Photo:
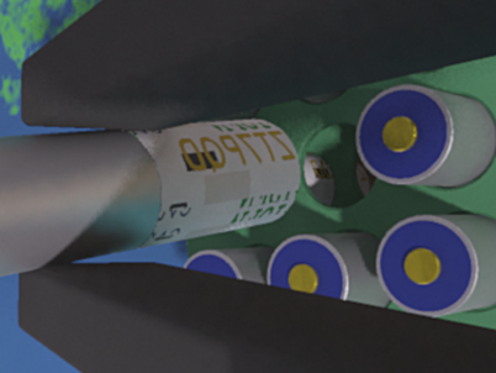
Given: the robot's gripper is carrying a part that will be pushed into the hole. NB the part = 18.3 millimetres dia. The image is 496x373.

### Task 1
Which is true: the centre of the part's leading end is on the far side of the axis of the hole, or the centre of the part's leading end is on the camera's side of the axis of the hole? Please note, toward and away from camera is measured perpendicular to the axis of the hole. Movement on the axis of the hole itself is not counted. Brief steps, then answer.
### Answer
Tip at x=257, y=171, hole at x=336, y=165
Gap along the axis ≈ 44.7 mm
Pushed straight in, it lands at x=377, y=178
Its miss has a component of 42.4 px towards the camera
Scale that way ≈ 4.3 px/mm
Offset = 42.4 / 4.3 = 9.9 mm
=> camera's side
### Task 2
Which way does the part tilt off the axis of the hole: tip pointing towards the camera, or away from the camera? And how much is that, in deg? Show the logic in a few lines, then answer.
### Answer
If it were straight, the part would be seen about 34° from end-on
It's seen about 37° from end-on
Its tail end leans 37 - 34 = 3° away from the camera, so its tip points towards the camera
=> 3 deg towards
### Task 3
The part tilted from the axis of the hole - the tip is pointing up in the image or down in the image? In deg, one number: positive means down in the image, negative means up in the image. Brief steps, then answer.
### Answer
Tip at x=257, y=171
50 mm back along its center line: x=30, y=201
If it were straight, that would be at x=41, y=158
The difference has a component of 44.3 px down in the image
At about 7.41 px/mm, that's 44.3 / 7.41 = 6.0 mm
Its tail end leans asin(6.0 / 50) = 7° that way, so its tip points up in the image
=> -7
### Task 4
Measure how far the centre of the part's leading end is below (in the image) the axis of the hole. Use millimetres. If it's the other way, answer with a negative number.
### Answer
2.2
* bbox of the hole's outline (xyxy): [298, 122, 377, 208]
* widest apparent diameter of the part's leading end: 104 px
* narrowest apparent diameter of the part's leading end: 84 px
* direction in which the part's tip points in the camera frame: [0.76, -0.10, 0.64]
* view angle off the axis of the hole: 29 deg
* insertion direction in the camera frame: [0.73, 0.01, 0.68]
